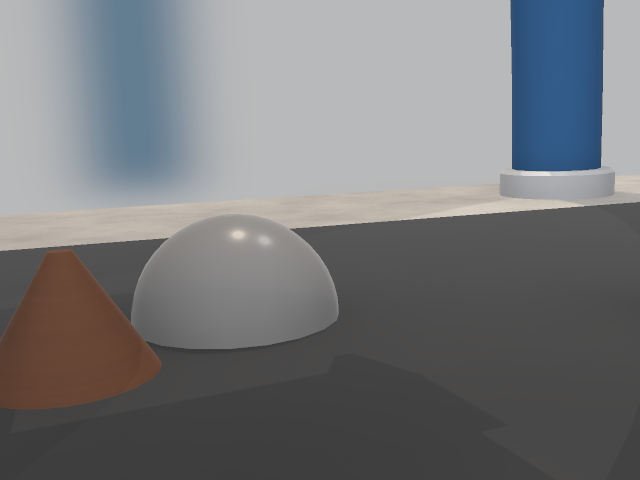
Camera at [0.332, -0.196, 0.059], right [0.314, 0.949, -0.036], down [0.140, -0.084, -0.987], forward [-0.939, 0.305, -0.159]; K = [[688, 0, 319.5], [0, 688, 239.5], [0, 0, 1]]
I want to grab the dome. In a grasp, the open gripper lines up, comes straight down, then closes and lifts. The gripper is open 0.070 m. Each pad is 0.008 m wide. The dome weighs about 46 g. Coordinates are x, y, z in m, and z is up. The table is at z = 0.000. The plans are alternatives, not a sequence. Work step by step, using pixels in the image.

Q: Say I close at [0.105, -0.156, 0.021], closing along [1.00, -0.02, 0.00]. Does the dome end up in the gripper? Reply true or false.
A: Open fingertips: [208, 233] and [241, 266]
Their height above the table: 0.021 m
Way in: a finger hits the dome at [253, 258].
Answer: false

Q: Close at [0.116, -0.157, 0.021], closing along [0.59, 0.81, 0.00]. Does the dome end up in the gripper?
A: Open fingertips: [131, 252] and [331, 256]
Their height above the table: 0.021 m
Way in: clear.
The fingers overlap it by 0.013 m from their tips.
They meet a corner or a slope.
That's too steep for friction to hold.
Answer: No.
